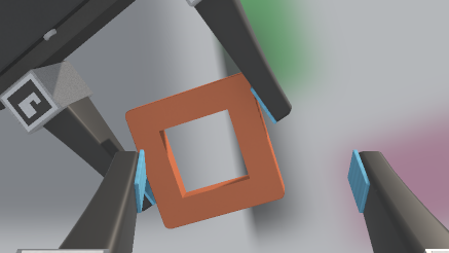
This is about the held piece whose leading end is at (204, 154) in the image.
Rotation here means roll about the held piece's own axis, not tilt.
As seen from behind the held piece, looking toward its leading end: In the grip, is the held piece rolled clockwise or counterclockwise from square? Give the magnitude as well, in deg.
Counterclockwise, 17 degrees
